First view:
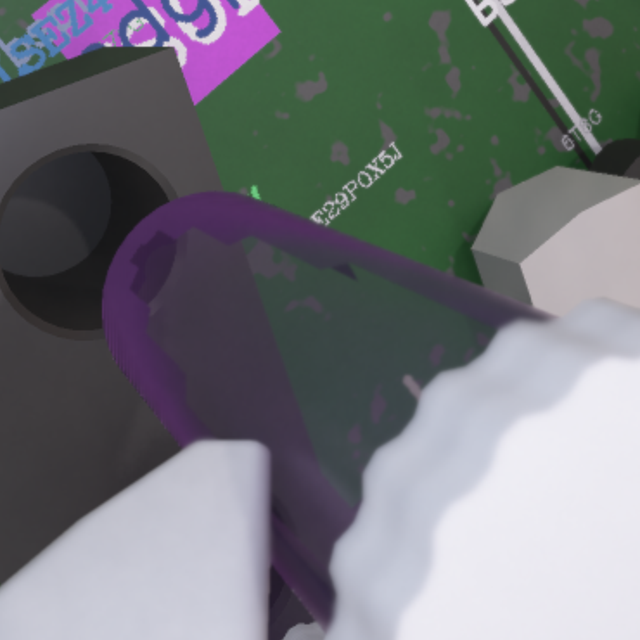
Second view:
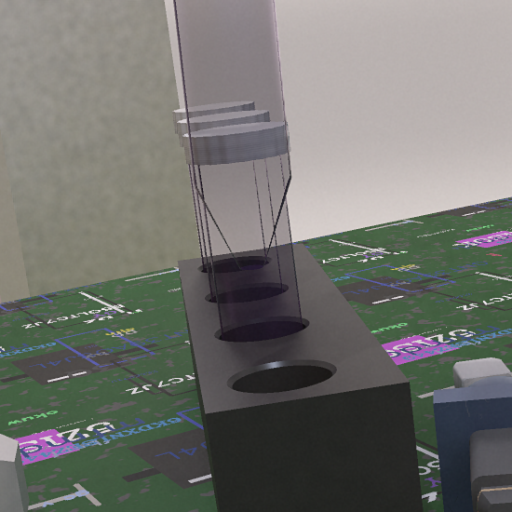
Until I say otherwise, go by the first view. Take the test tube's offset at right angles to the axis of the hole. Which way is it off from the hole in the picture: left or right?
Right

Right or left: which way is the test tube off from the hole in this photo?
It's off to the right.

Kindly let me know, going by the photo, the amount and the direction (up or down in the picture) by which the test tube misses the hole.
Up, 0.7 mm

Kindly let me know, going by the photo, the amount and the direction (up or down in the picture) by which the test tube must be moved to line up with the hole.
Down, 0.7 mm

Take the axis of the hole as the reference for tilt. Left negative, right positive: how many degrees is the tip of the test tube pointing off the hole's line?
2°

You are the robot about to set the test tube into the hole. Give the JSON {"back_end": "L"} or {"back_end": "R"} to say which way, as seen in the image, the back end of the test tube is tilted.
{"back_end": "L"}
